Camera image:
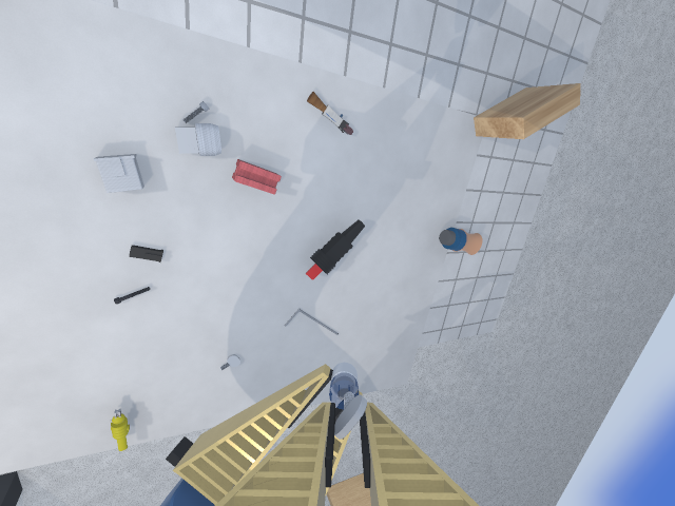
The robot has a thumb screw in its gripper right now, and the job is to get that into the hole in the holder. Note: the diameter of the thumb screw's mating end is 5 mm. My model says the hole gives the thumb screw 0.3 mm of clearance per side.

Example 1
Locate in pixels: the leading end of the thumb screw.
(349, 396)
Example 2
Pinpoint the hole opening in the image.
(344, 394)
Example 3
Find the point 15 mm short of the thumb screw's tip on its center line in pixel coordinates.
(349, 413)
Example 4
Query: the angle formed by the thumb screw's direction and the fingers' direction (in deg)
0 degrees
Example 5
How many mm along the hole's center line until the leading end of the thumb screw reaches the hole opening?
0.9 mm
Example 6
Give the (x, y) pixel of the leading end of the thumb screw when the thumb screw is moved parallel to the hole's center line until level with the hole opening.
(349, 395)
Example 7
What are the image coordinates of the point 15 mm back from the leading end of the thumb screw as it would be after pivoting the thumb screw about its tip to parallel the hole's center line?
(349, 414)
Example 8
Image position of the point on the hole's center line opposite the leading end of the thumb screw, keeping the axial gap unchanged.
(344, 395)
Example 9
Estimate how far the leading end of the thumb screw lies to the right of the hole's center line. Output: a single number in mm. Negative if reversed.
2.5
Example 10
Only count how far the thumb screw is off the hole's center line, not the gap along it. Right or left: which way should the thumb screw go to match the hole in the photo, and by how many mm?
Left, 2.5 mm
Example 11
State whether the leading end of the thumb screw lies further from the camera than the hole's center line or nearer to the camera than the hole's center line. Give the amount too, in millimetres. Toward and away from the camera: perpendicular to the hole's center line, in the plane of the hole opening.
Further, 0.3 mm
